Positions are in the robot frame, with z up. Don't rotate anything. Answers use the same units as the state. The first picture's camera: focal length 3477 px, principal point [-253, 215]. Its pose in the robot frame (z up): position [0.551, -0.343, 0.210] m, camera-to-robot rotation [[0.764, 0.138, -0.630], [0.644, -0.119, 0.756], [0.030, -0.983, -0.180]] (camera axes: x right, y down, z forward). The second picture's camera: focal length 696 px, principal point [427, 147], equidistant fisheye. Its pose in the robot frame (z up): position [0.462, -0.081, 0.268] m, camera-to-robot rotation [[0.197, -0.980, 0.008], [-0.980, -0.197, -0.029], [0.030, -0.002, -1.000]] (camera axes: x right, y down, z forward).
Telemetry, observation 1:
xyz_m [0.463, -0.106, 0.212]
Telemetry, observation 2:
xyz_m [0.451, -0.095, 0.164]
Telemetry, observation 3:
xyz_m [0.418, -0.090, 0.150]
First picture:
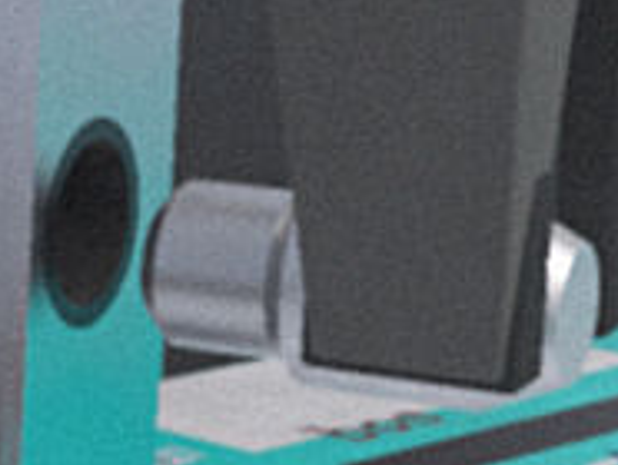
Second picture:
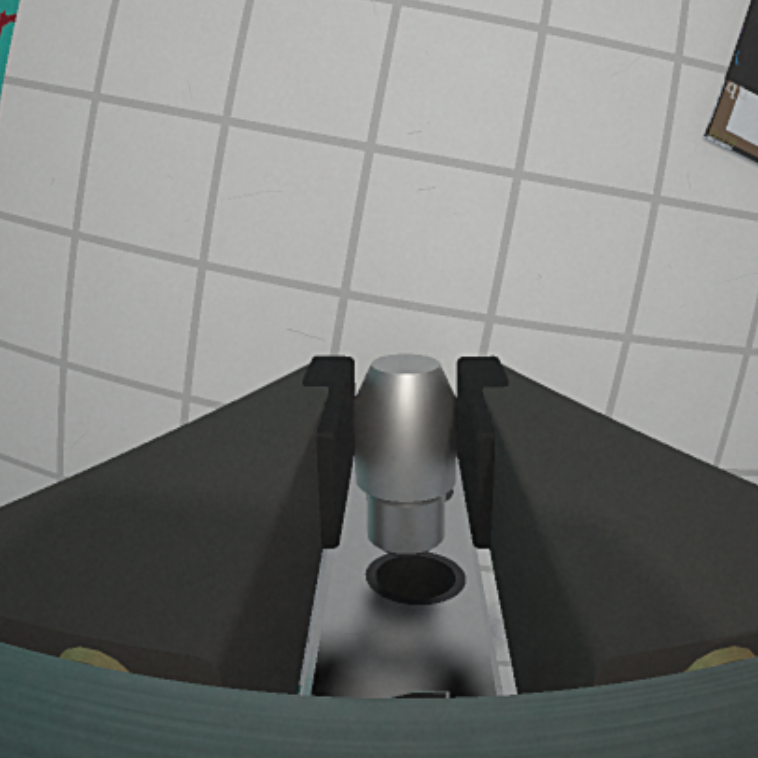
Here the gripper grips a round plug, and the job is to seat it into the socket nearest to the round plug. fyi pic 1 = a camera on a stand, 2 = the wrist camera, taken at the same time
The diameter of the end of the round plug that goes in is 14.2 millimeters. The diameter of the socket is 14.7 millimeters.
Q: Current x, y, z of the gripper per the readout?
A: [0.418, -0.090, 0.150]

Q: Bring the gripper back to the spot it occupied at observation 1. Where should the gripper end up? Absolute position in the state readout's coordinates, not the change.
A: [0.463, -0.106, 0.212]

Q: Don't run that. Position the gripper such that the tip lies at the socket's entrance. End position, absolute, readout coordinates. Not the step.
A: [0.412, -0.093, 0.153]
